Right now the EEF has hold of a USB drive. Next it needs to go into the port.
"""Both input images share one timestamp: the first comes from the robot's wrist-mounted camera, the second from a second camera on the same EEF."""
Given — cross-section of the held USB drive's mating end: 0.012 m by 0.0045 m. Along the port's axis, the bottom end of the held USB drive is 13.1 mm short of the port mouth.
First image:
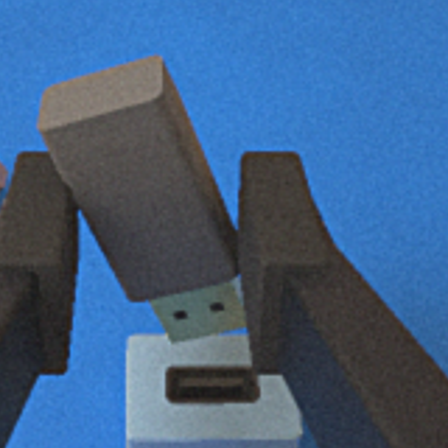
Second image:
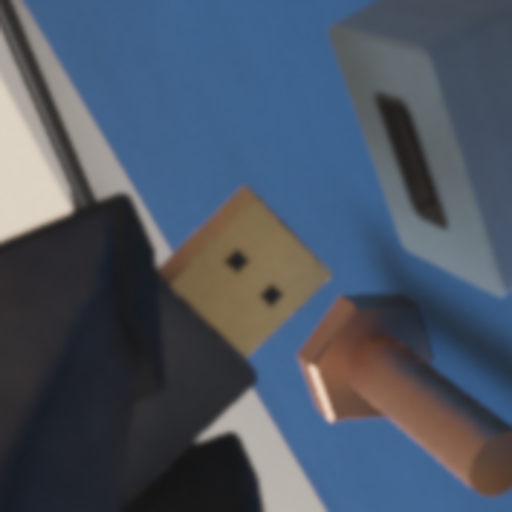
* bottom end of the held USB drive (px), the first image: (210, 324)
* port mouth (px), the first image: (212, 384)
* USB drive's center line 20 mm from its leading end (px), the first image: (164, 228)
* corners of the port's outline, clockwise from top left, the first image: (170, 369), (253, 369), (255, 399), (170, 399)
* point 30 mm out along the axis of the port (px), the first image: (224, 265)
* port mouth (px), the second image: (411, 161)
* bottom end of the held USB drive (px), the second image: (289, 229)
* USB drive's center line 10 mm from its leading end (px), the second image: (215, 300)
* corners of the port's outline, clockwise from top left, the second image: (377, 97), (405, 106), (445, 224), (416, 211)
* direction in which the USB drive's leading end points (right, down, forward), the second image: [0.71, -0.69, -0.16]
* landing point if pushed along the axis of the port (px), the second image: (402, 164)
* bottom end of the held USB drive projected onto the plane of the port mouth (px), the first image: (206, 372)
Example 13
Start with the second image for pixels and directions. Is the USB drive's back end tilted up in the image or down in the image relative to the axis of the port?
down
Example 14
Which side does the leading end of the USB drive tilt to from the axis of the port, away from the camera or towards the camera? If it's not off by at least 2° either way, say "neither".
towards
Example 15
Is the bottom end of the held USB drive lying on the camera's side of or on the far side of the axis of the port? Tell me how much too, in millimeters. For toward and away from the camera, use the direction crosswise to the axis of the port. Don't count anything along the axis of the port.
2 mm to the far side
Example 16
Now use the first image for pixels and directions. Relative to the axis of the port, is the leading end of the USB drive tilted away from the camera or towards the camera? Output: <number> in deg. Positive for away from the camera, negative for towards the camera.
-5
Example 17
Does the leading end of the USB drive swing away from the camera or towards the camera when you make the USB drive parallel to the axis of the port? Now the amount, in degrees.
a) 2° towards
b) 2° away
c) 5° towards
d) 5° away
d
